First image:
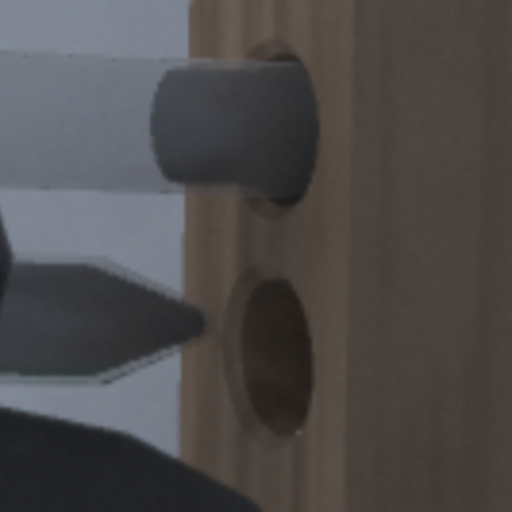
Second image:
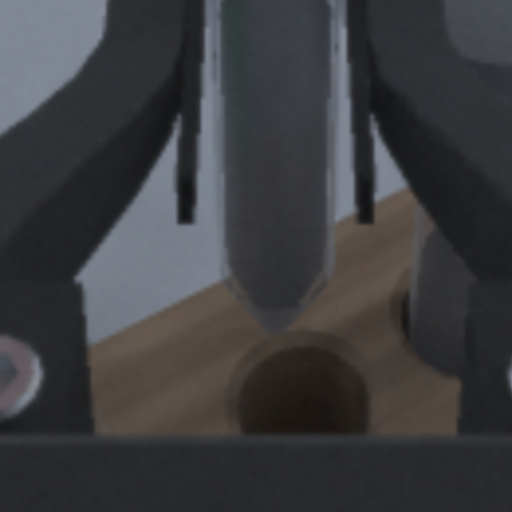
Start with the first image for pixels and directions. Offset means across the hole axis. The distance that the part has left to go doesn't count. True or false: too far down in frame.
False
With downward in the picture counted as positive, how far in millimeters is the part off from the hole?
-3 mm
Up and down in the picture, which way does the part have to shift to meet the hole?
Down
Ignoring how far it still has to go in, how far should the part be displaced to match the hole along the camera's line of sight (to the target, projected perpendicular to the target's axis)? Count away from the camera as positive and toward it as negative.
-8 mm
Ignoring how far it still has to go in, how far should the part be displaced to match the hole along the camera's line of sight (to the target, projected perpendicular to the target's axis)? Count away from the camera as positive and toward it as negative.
-8 mm
